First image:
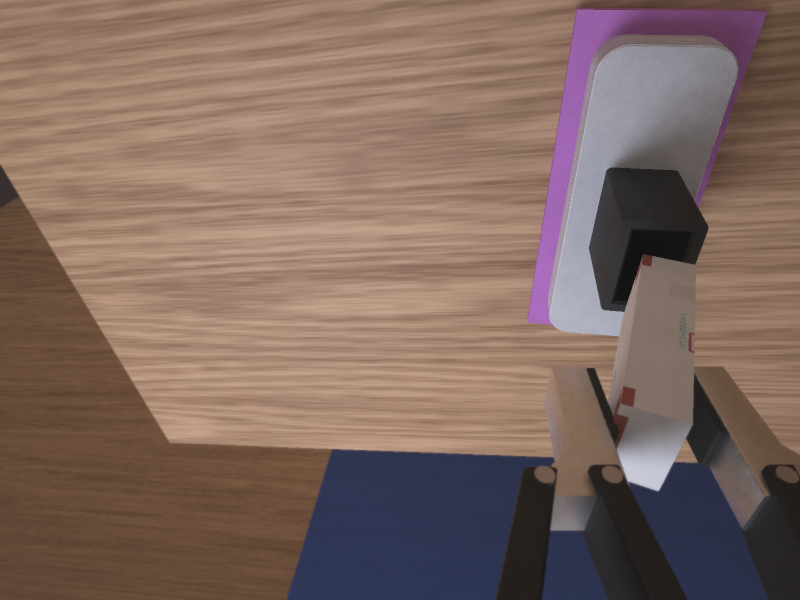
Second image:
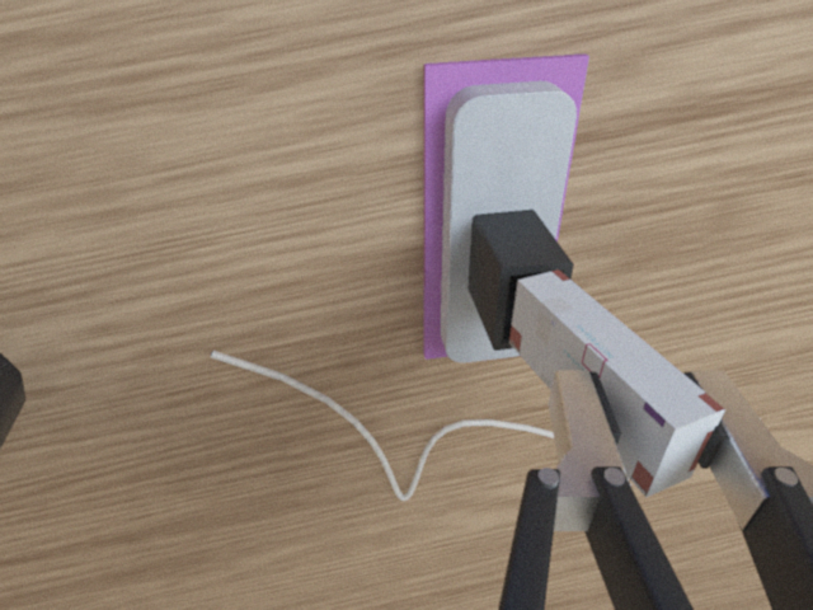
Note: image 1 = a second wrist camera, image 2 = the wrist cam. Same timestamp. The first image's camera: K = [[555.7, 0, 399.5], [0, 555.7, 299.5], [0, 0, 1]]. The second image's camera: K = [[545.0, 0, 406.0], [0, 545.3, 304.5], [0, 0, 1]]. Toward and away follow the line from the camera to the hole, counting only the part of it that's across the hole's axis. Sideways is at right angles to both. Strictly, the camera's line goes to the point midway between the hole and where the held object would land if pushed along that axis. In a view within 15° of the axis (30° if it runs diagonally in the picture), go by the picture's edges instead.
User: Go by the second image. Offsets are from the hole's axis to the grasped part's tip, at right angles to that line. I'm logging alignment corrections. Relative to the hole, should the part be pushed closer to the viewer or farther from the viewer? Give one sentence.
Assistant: It should be pushed farther from the viewer.
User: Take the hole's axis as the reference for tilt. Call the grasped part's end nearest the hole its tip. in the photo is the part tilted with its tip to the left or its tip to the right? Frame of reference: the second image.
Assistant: left
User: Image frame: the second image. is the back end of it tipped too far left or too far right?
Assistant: right
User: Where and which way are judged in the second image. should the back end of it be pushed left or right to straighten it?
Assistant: left
